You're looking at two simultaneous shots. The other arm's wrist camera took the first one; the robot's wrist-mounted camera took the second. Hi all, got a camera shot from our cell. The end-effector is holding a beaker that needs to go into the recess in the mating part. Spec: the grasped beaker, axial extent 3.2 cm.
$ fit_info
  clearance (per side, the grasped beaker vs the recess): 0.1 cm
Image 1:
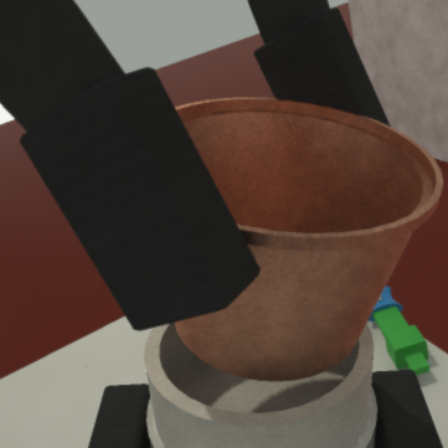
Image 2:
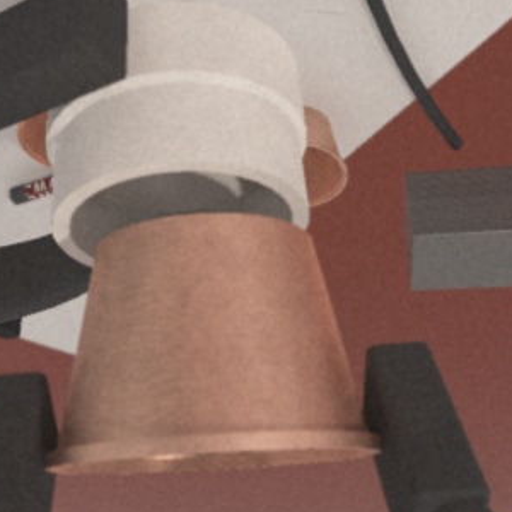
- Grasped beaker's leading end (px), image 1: (267, 311)
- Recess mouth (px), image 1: (259, 339)
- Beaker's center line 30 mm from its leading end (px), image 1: (284, 166)
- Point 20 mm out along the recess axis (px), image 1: (255, 245)
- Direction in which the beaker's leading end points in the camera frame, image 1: [-0.10, 0.83, 0.55]
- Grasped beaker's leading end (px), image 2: (204, 249)
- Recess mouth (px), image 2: (181, 228)
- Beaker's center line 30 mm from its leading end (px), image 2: (213, 444)
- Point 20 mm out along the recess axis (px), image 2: (187, 346)
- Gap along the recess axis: 4 mm
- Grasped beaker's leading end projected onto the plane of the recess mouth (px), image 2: (203, 227)
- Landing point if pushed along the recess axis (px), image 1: (268, 329)

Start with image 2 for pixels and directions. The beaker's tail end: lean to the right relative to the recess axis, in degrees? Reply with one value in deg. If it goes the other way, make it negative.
-1

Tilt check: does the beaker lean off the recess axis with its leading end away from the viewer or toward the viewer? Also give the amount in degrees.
Toward, 8°

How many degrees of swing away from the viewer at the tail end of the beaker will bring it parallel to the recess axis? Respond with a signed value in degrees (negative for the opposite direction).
-8

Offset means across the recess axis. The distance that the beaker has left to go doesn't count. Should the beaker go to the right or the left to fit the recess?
It should go to the left.

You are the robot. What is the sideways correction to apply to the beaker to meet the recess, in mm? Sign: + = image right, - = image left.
-3 mm
